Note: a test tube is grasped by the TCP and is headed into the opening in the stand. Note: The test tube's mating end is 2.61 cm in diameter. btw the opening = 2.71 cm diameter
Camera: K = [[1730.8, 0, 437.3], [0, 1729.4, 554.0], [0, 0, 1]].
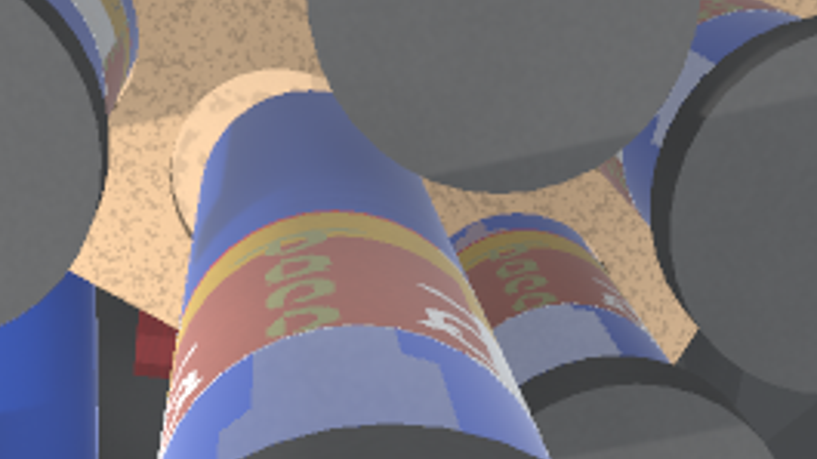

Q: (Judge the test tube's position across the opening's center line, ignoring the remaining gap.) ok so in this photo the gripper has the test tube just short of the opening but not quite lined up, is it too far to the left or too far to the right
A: too far to the right
